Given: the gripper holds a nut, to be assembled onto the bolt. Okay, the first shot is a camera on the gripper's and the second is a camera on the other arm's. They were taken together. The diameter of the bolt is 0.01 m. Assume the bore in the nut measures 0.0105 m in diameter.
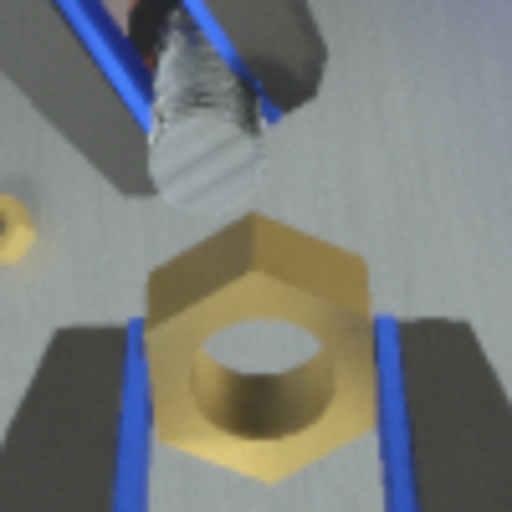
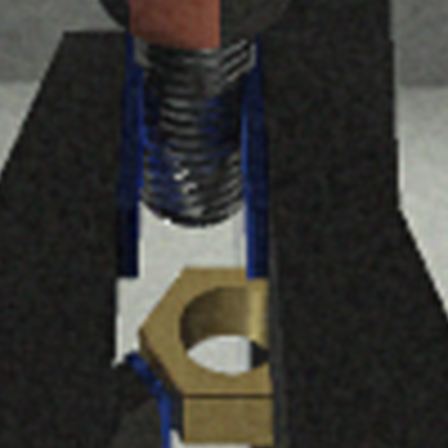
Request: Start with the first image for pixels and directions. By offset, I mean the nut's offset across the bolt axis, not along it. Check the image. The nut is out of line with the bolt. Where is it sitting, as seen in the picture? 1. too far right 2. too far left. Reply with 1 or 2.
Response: 1
